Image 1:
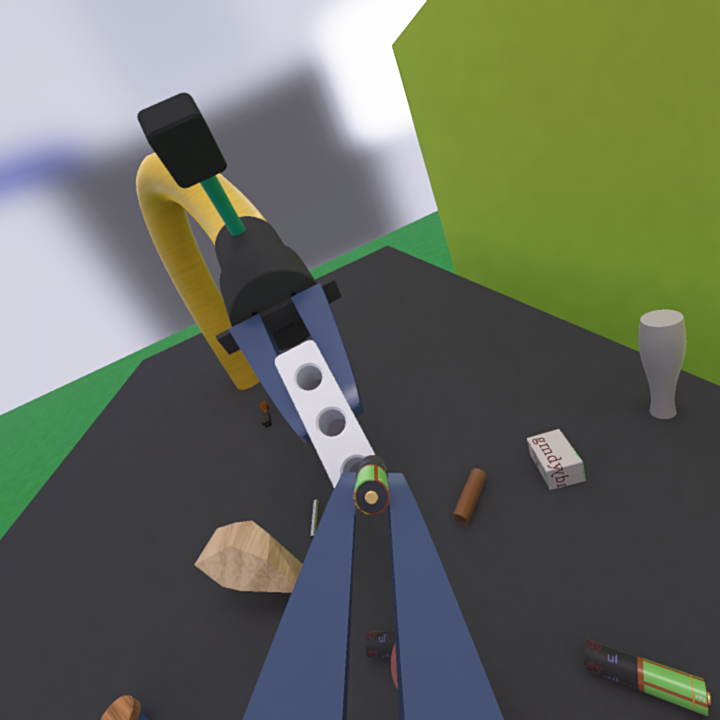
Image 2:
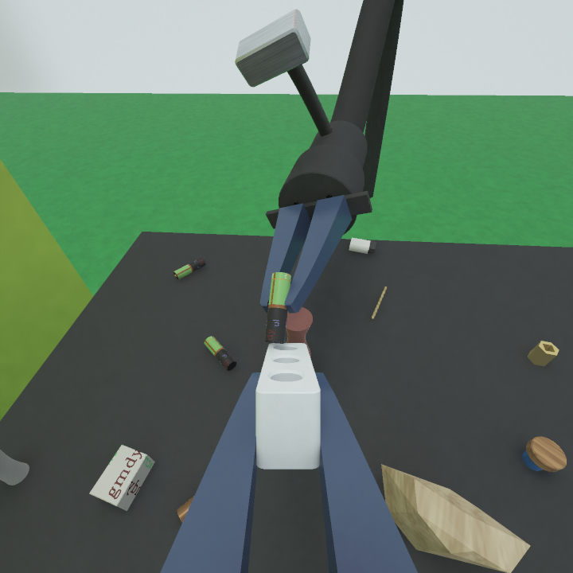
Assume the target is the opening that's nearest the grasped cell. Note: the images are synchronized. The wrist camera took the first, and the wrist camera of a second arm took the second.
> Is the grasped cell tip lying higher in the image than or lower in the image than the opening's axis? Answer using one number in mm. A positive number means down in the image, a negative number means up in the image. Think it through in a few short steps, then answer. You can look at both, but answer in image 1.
Tip at (372,468), opening at (356,472)
Gap along the axis ≈ 2.7 mm
Pushed straight in, it lands at (372,468)
Its miss has a component of 3.3 px up in the image
Scale that way ≈ 1.94 px/mm
Offset = 3.3 / 1.94 = 1.7 mm
Answer: -1.7
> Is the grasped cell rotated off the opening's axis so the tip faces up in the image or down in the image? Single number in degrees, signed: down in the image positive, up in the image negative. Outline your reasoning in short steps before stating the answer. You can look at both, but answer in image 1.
Tip at (372,468)
50 mm back along its center line: (371,497)
If it were straight, that would be at (366,460)
The difference has a component of 36.8 px down in the image
At about 2.62 px/mm, that's 36.8 / 2.62 = 14.0 mm
Its tail end leans asin(14.0 / 50) = 16° that way, so its tip points up in the image
Answer: -16
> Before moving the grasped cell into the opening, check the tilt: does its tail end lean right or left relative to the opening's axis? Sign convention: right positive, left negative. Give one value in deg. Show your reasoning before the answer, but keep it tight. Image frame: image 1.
Tip at (372,468)
50 mm back along its center line: (371,497)
If it were straight, that would be at (366,460)
The difference has a component of 4.9 px right
At about 2.49 px/mm, that's 4.9 / 2.49 = 2.0 mm
Its tail end leans asin(2.0 / 50) = 2° that way, so its tip points left
Answer: 2
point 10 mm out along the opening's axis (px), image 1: (355,470)
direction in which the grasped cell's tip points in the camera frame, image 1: [0.04, 0.06, 1.00]
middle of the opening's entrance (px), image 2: (286,347)
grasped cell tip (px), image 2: (274,342)
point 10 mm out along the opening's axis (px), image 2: (286,332)
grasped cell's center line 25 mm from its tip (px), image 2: (278,307)
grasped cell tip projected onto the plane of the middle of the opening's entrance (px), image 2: (274,346)
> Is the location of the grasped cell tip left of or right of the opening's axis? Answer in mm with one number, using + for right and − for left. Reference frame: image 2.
-8.4
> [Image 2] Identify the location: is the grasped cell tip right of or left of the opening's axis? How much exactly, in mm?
8.4 mm left
